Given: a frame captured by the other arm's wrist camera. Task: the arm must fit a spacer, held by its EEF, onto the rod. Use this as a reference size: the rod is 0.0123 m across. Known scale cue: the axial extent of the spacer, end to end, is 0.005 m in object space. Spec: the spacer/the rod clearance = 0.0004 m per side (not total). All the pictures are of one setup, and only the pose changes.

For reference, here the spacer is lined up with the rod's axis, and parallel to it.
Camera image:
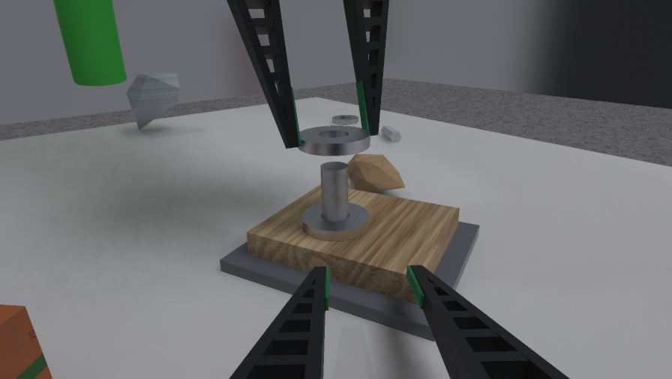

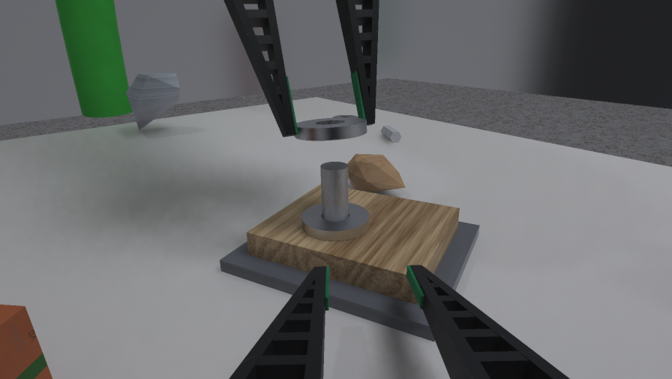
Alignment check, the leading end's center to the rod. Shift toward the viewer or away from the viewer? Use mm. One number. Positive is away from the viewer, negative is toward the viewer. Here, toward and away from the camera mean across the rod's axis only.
-2
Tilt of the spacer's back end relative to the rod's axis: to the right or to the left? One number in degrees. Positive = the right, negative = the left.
-2.3
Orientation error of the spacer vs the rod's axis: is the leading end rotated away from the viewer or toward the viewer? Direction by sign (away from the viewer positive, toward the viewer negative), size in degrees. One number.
-4.9
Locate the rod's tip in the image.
(334, 165)
